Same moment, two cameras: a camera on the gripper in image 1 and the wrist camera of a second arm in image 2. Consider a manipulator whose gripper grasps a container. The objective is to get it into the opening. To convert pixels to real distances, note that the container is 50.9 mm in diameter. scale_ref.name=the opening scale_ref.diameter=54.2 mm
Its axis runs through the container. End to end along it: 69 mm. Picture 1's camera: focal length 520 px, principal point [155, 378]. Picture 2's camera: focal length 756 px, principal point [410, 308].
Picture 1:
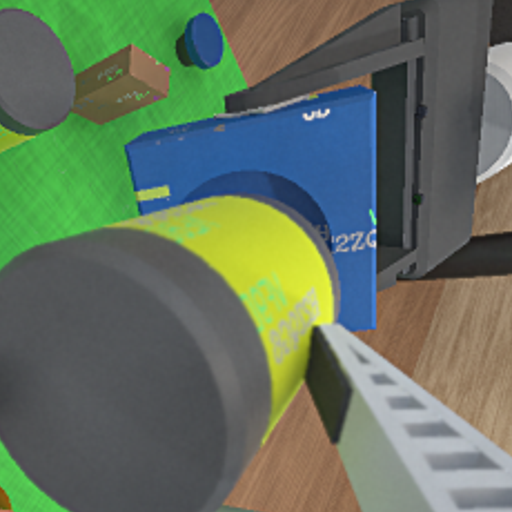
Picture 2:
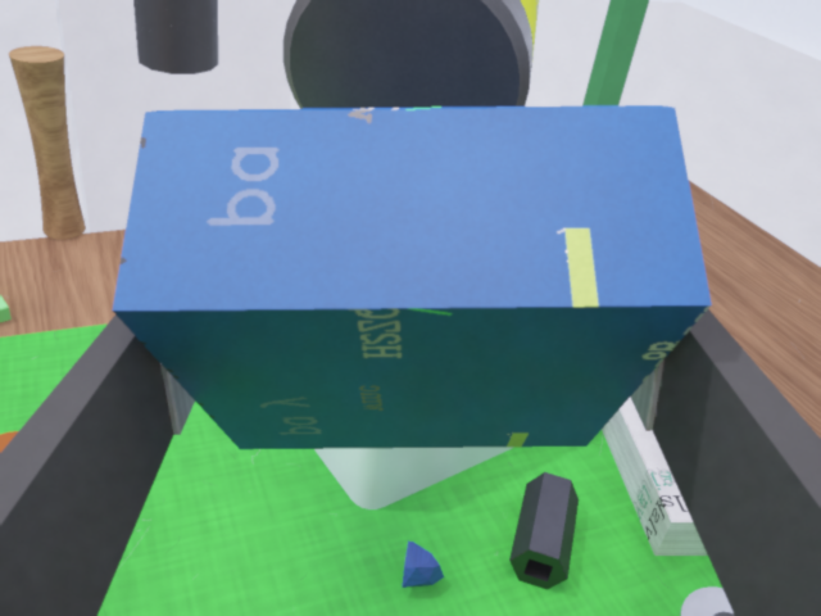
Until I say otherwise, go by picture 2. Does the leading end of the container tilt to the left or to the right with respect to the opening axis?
Left

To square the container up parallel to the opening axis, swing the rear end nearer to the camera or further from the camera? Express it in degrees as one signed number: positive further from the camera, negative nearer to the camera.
-16

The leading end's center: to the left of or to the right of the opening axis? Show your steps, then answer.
Leading end at [402, 81], opening at [386, 243]
Gap along the axis ≈ 36.6 mm
Pushed straight in, it lands at [403, 241]
Its miss has a component of 16.8 px to the right
Scale that way ≈ 5.47 px/mm
Offset = 16.8 / 5.47 = 3.1 mm
So: Right
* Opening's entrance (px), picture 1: [244, 259]
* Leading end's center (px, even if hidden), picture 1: [240, 294]
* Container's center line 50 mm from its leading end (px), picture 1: [146, 364]
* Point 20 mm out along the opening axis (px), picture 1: [241, 282]
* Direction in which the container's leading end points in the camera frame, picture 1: [0.48, -0.38, 0.79]
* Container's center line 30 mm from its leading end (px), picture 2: [425, 7]
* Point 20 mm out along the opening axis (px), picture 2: [387, 152]
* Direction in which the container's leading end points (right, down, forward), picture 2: [-0.16, 0.75, -0.64]
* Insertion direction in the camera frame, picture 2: [0.01, 0.92, -0.40]
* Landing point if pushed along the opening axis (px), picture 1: [245, 249]

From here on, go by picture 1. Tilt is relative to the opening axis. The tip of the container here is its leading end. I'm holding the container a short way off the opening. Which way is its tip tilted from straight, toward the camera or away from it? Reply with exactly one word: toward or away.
away
